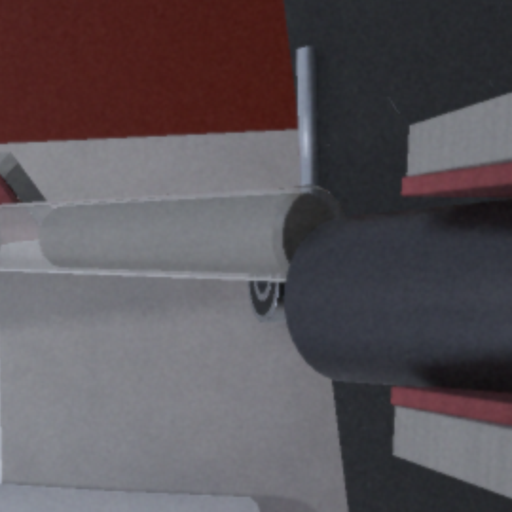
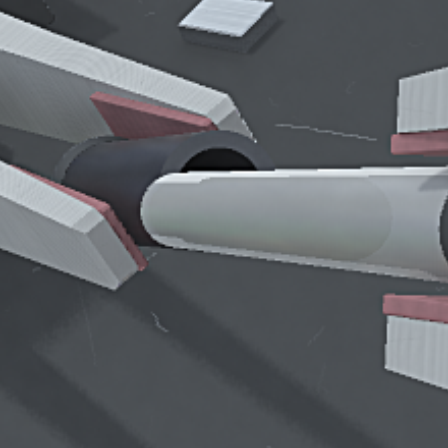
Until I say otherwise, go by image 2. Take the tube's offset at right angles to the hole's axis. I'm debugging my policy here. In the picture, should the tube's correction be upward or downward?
Upward

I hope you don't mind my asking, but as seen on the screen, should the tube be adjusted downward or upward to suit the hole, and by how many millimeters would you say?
Upward, 3.3 mm

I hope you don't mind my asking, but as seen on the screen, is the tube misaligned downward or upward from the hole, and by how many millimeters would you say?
Downward, 3.3 mm

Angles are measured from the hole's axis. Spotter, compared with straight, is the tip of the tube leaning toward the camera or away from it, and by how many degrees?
Away from the camera, 4°

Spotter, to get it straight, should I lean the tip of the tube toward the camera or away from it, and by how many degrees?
Toward the camera, 4°

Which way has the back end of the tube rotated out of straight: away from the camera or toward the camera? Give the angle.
Toward the camera, 4°

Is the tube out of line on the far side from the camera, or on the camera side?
On the camera side, 8.8 mm.

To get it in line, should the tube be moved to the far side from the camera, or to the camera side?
To the far side from the camera, 8.8 mm.
